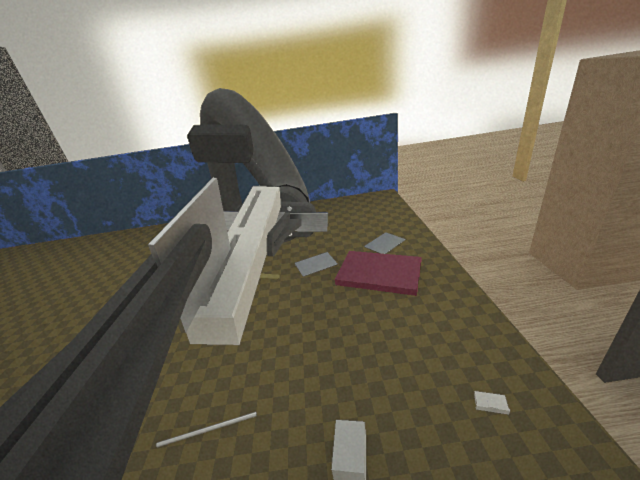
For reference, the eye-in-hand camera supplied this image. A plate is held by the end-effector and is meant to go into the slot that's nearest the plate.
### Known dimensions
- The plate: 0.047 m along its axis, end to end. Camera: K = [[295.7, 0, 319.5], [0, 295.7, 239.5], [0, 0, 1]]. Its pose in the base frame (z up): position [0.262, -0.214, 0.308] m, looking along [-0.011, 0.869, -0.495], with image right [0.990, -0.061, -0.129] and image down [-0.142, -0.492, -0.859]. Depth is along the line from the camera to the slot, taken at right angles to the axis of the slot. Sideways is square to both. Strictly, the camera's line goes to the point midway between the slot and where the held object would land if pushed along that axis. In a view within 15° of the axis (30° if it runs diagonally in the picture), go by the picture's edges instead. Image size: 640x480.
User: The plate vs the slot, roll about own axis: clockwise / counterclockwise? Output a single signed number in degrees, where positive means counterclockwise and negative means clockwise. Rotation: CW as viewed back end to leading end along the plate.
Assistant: -1
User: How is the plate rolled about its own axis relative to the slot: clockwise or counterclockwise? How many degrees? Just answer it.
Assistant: clockwise, 1°
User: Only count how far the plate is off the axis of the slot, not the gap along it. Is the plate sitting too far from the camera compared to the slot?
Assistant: No
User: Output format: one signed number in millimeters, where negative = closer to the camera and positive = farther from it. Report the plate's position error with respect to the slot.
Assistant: -17
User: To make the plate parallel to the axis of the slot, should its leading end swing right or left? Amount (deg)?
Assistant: 0°
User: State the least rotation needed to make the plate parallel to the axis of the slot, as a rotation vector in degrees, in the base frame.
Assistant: [0, 0, 0]
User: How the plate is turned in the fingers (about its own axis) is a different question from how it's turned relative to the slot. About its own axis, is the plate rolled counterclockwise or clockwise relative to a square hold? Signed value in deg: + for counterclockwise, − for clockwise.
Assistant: -1
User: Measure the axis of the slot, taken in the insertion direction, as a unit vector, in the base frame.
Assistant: [-0.13, 0.05, -0.99]
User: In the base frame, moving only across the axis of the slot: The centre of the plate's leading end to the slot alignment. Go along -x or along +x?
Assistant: +x
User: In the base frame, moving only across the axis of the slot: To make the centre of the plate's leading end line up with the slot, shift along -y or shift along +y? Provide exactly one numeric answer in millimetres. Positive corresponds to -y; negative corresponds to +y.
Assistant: -19
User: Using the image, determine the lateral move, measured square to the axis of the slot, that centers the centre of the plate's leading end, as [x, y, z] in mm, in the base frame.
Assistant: [2.6, 18.9, 0.6]
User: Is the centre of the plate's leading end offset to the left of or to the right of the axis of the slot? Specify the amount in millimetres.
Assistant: left, 9 mm
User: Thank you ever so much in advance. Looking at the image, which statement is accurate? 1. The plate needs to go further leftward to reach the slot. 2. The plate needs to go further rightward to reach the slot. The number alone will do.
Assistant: 2
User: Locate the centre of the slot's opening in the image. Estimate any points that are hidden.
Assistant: (222, 263)
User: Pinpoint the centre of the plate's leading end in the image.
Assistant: (210, 283)
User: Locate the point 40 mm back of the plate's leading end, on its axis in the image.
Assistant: (193, 218)
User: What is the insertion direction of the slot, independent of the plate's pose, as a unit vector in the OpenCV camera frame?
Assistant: [0.00, 0.85, 0.53]
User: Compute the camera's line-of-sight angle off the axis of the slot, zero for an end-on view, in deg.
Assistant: 55°
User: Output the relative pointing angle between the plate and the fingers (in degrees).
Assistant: 90°
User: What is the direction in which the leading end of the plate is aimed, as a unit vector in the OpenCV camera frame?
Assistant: [0.00, 0.84, 0.54]
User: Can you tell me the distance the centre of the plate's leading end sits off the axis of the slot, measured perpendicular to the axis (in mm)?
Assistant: 19 mm
